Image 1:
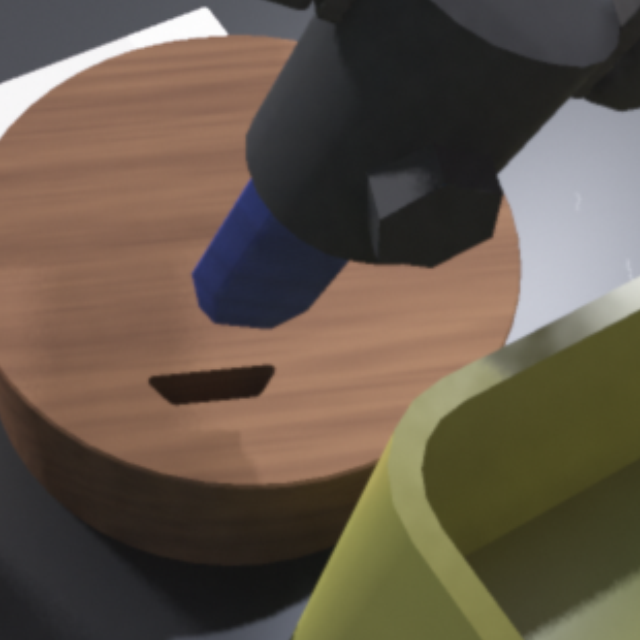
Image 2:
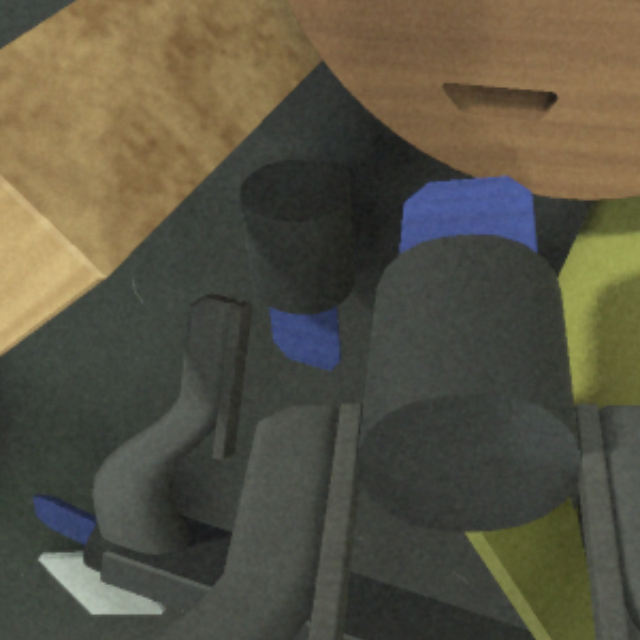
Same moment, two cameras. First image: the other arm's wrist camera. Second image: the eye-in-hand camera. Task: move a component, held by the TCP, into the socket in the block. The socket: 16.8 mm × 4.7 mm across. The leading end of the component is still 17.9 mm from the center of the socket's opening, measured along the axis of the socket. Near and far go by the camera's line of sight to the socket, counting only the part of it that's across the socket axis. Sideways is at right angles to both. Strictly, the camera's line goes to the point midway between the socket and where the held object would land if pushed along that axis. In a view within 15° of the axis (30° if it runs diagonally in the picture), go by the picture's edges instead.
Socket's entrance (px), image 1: (213,385)
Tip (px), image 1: (241,318)
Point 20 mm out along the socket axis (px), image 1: (224,293)
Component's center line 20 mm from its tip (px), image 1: (330,198)
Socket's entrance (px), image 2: (499,102)
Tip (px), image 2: (469,186)
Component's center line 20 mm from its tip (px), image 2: (469,289)
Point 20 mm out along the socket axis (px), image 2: (448,180)
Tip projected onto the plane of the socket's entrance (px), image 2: (513,116)
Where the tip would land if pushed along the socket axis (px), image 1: (229,397)
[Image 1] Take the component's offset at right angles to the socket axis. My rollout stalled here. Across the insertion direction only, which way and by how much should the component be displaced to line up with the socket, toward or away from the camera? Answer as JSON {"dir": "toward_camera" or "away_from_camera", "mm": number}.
{"dir": "away_from_camera", "mm": 1.5}
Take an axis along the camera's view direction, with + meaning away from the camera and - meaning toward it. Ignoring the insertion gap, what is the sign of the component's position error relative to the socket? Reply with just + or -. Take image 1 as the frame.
-
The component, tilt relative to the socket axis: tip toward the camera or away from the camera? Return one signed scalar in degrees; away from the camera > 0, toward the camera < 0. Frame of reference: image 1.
-4.6
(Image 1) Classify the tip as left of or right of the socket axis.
Right
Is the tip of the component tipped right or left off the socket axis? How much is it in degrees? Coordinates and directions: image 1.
Left, 19.4°
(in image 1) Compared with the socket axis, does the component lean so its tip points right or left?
Left
